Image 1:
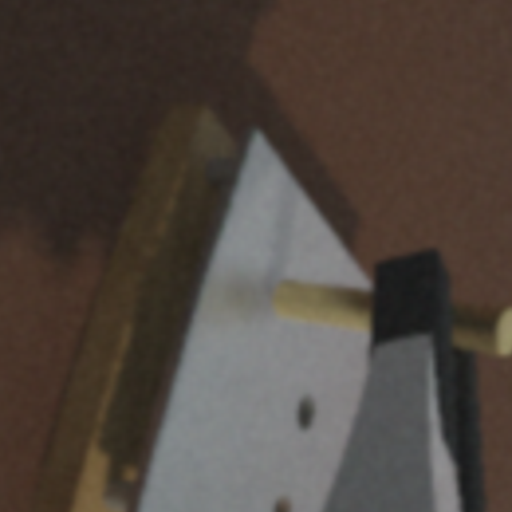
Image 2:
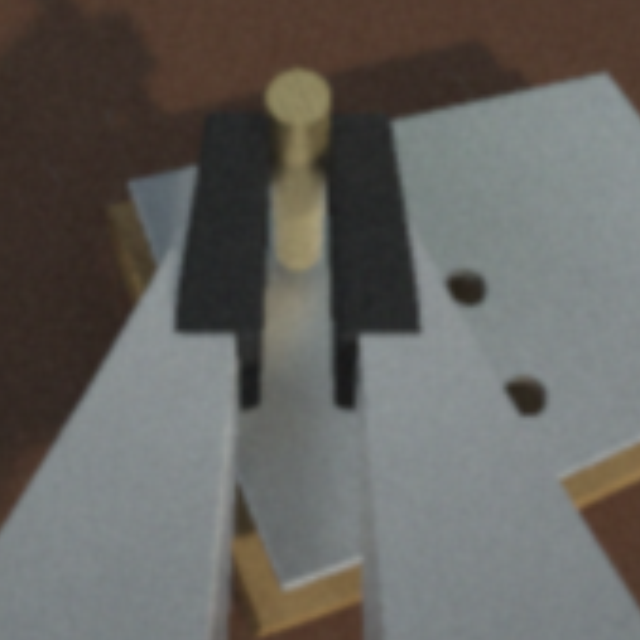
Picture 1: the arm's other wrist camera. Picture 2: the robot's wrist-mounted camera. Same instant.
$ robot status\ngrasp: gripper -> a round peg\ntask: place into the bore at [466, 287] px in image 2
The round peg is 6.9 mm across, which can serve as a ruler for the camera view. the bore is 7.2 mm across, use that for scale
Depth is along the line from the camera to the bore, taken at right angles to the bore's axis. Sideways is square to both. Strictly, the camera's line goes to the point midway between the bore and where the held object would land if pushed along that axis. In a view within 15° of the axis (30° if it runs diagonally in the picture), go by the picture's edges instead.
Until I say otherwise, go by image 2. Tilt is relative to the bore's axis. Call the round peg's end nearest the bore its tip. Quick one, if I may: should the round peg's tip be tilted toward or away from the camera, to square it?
Toward
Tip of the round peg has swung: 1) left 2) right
2
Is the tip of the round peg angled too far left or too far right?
Too far right
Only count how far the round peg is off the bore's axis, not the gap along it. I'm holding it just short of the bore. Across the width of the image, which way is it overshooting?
To the left.
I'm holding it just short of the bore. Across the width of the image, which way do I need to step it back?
To the right.
